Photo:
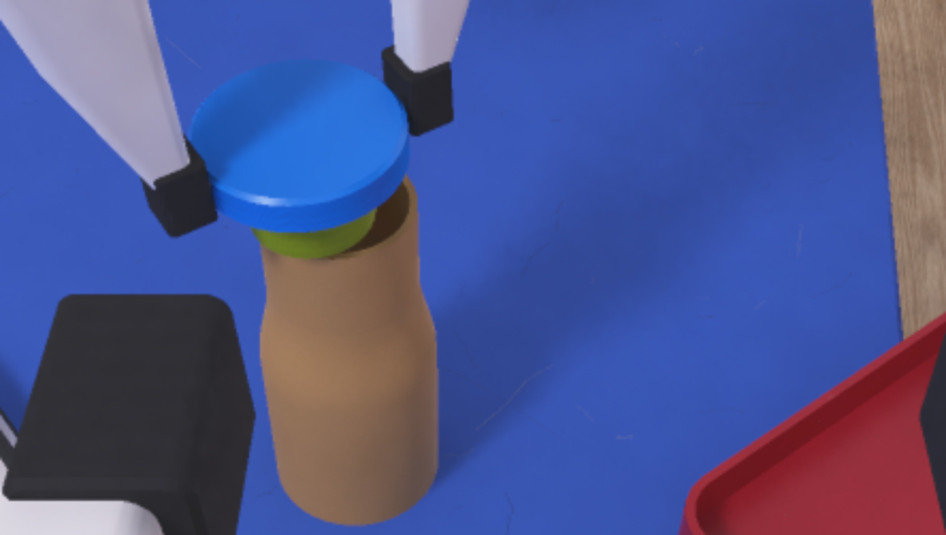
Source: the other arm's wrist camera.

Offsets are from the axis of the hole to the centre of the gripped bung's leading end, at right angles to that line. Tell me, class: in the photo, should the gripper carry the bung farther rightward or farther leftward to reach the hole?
It should carry it farther rightward.

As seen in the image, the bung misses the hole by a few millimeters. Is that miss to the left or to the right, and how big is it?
To the left, 5 mm

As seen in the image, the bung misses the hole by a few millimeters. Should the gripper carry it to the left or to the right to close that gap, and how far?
To the right, 5 mm

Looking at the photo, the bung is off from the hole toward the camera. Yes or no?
Yes

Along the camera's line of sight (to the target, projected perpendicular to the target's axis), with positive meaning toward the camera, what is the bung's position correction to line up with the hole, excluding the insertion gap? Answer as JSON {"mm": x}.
{"mm": -7}

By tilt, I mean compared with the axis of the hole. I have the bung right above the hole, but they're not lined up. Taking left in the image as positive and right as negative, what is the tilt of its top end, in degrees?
3°

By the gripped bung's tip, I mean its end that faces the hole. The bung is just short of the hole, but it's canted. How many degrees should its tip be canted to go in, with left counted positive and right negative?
+3°
